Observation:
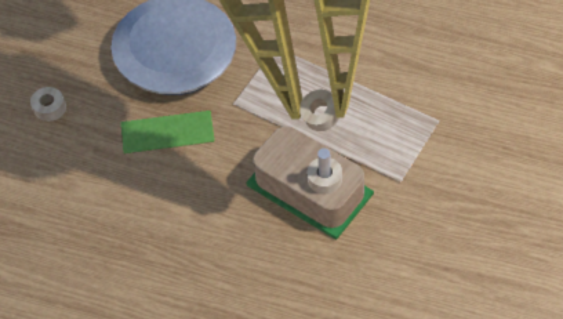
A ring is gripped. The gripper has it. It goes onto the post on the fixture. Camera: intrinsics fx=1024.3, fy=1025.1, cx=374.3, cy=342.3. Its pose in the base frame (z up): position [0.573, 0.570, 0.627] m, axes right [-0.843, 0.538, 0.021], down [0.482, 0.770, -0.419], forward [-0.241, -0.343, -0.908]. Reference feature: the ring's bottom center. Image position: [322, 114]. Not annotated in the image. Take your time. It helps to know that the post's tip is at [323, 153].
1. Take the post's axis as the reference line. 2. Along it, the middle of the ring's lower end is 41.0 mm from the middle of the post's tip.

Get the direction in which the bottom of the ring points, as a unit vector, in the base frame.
[-0.29, -0.02, -0.96]
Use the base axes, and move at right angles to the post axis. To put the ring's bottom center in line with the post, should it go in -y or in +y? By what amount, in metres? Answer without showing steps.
+y, 0.0008 m
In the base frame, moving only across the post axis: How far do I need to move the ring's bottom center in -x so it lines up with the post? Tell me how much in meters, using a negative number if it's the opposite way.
-0.0006
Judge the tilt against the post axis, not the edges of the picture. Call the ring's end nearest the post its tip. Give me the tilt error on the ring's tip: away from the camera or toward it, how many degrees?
Away from the camera, 10°
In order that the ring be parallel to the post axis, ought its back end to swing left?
No
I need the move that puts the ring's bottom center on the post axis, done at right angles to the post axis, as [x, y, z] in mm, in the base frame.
[0.6, 0.8, 0.0]
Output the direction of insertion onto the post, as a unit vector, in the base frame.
[0.00, 0.00, -1.00]
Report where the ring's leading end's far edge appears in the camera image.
[320, 96]
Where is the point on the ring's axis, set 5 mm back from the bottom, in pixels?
[320, 110]
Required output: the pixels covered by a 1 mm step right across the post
1.5
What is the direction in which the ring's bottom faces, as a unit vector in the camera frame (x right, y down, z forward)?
[0.21, 0.24, 0.95]
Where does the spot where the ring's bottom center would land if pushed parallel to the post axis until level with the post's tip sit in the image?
[324, 152]
